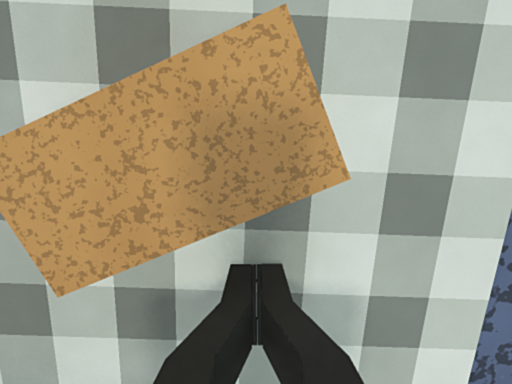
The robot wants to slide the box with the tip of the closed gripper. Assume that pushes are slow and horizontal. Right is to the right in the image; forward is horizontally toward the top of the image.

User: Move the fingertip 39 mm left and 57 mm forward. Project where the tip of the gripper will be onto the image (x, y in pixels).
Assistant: (157, 157)

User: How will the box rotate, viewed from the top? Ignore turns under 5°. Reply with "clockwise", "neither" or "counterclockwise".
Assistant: clockwise
